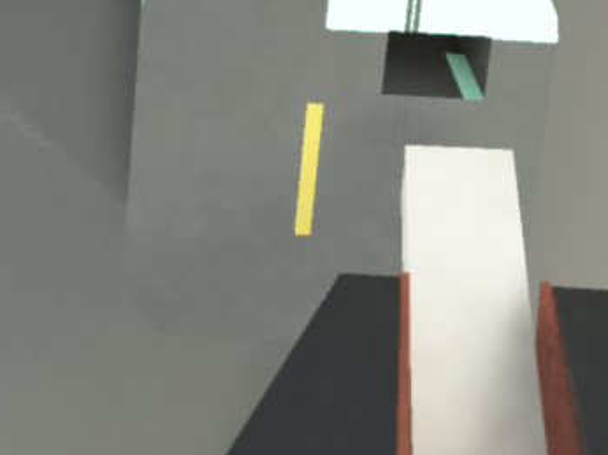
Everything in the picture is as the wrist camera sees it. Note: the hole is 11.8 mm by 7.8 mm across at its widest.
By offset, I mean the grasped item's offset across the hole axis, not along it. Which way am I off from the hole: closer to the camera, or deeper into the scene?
Deeper into the scene.
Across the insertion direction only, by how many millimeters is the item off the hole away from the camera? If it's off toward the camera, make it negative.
+1.1 mm
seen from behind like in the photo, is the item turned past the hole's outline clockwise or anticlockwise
anticlockwise
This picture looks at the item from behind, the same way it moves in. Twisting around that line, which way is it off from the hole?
Counterclockwise.
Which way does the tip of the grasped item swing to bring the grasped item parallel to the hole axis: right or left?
left
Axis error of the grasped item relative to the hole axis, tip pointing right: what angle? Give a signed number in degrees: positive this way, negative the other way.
+11
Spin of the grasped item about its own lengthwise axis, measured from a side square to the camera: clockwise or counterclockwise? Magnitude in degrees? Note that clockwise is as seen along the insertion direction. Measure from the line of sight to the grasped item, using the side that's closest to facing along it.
clockwise, 7°
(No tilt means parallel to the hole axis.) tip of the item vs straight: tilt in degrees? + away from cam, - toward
-13°
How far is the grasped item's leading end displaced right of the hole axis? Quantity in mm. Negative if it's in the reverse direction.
-2.0
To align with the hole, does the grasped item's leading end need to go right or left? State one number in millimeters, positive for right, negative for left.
+2.0
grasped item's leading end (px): x=456, y=172
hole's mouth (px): x=436, y=65
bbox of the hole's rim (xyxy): [381, 29, 492, 100]
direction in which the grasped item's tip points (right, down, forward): [0.02, -0.51, 0.86]
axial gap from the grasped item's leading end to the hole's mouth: 23.5 mm
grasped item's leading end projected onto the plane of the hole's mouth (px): x=423, y=79
